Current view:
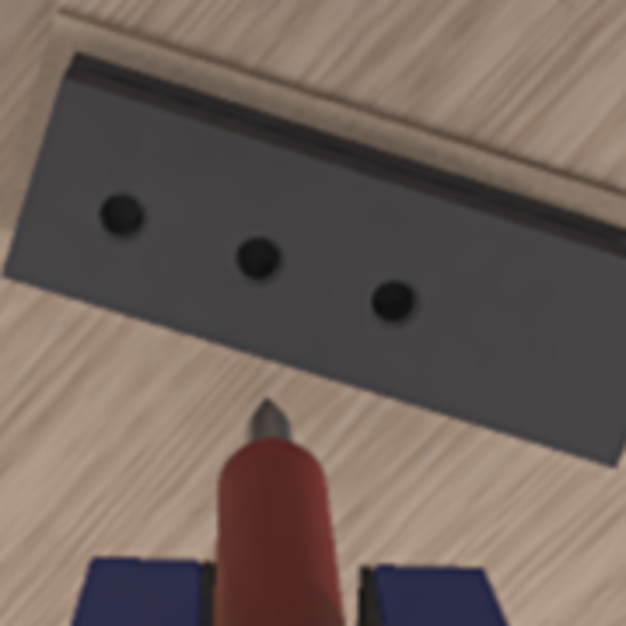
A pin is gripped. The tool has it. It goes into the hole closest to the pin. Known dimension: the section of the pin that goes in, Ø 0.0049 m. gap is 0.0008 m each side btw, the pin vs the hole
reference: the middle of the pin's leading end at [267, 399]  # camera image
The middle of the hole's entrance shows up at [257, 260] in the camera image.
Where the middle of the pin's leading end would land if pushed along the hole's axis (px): [257, 233]
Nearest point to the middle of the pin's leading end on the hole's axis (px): [267, 435]
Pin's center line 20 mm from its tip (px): [272, 492]
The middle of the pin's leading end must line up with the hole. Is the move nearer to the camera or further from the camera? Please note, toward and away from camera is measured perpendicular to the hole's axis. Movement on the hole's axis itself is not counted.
Further
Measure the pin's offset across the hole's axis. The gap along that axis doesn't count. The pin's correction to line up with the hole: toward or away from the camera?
Away
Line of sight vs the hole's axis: 20 degrees
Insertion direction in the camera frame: [0.02, -0.25, 0.97]
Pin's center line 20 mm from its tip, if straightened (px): [272, 492]
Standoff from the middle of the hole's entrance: 55.3 mm
